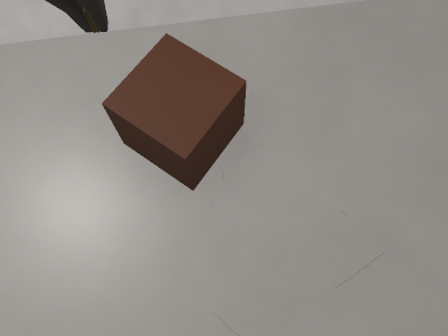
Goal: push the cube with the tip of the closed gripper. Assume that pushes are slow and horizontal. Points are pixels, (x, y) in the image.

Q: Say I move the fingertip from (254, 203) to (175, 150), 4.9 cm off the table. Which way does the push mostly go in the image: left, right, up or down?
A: left

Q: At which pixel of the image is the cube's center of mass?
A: (180, 114)

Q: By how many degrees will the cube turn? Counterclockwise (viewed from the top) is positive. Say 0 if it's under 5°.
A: -18
